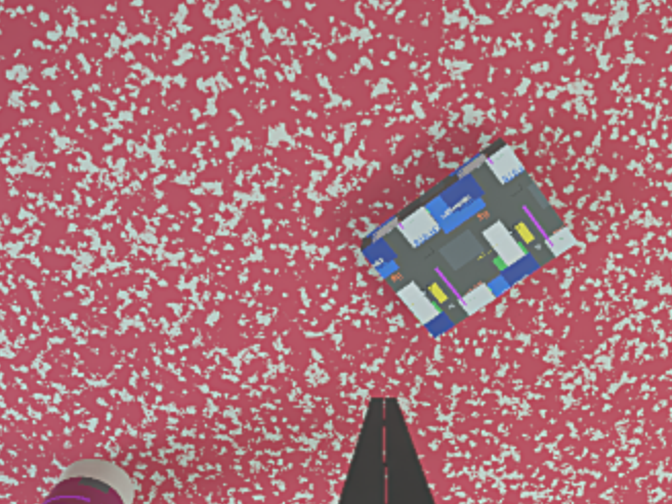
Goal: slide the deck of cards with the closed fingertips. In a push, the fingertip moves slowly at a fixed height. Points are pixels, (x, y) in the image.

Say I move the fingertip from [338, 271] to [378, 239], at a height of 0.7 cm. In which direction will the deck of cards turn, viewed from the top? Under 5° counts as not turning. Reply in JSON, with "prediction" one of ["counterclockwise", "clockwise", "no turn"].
{"prediction": "clockwise"}
